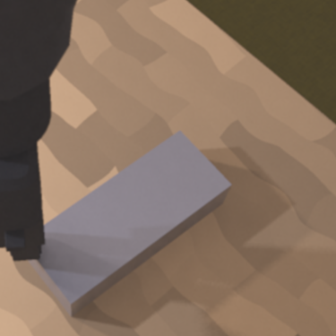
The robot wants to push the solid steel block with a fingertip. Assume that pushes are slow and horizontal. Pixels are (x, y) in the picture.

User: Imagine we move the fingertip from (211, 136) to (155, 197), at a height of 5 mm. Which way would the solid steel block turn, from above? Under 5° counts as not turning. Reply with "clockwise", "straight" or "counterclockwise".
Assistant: straight
